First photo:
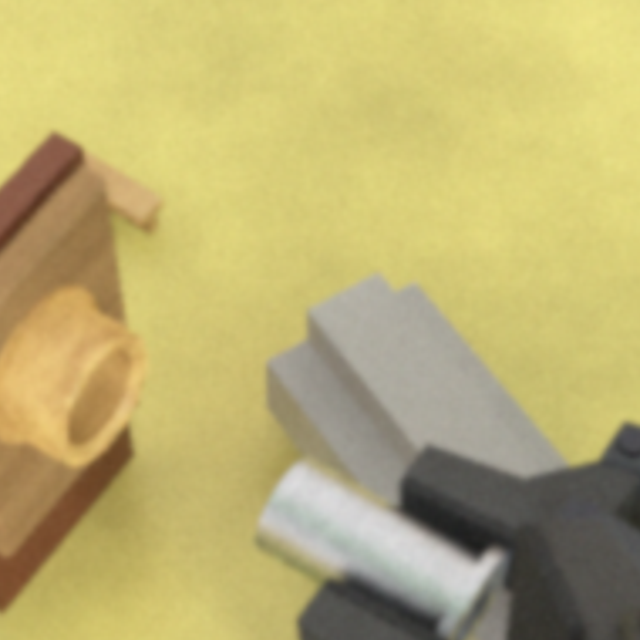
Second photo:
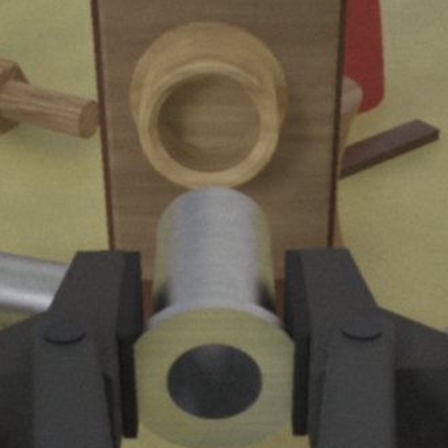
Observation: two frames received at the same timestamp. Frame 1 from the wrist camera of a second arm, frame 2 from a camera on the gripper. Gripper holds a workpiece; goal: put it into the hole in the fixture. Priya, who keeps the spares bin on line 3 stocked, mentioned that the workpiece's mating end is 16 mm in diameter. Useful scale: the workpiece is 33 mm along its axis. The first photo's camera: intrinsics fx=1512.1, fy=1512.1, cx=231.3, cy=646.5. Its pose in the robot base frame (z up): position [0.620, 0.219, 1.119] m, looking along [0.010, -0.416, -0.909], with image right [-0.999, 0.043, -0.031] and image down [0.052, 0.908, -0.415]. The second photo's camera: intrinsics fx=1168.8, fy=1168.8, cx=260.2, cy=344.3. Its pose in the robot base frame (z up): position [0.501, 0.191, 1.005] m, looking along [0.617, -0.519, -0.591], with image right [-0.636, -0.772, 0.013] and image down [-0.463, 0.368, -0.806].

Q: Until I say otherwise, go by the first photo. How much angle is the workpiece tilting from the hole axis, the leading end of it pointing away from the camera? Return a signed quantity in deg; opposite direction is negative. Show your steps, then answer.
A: If it were straight, the workpiece would be seen about 74° from end-on
It's seen about 74° from end-on
Its rear end leans 74 - 74 = 0°
=> 0
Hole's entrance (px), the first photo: x=105, y=402
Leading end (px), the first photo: x=284, y=503
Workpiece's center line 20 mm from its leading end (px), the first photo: x=396, y=569
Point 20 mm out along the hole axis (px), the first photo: x=210, y=463
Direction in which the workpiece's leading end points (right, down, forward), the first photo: [-0.82, -0.51, 0.26]
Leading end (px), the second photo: x=213, y=236
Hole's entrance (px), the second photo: x=209, y=130
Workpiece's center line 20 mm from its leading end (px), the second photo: x=214, y=318
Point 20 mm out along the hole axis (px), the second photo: x=209, y=189
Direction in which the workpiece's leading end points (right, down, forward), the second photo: [-0.04, -0.59, 0.81]
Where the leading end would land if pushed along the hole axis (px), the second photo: x=212, y=131
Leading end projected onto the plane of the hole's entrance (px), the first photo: x=107, y=400
